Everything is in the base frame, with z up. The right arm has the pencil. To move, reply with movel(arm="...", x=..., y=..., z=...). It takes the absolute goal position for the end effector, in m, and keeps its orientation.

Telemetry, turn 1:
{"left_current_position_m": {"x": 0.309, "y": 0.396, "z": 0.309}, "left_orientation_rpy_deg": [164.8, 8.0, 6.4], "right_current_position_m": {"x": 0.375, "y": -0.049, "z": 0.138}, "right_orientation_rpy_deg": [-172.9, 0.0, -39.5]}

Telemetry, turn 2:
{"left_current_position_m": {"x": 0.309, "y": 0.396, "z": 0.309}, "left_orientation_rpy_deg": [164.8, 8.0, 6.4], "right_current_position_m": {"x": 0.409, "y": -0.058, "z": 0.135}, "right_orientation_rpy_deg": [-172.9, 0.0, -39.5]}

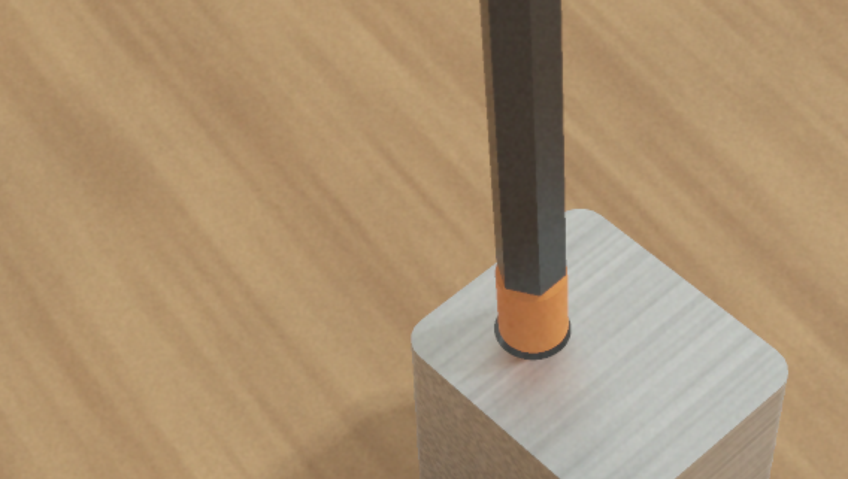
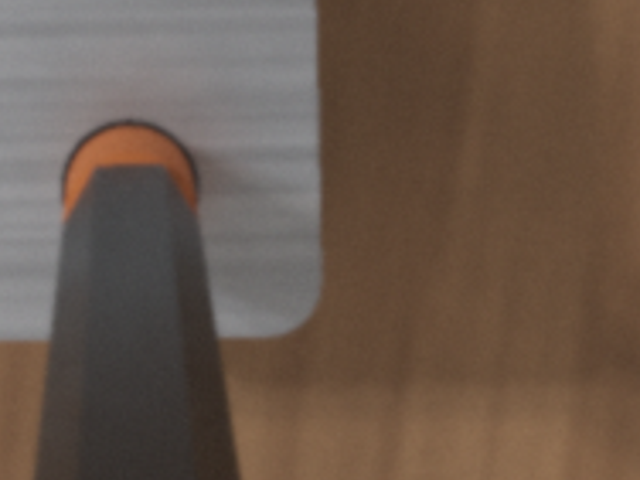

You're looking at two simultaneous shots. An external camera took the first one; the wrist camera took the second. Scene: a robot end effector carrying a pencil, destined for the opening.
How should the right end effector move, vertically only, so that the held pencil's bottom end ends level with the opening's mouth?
movel(arm="right", x=0.409, y=-0.058, z=0.135)
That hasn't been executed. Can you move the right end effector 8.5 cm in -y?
movel(arm="right", x=0.409, y=-0.143, z=0.135)
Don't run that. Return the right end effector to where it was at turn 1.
movel(arm="right", x=0.375, y=-0.049, z=0.138)
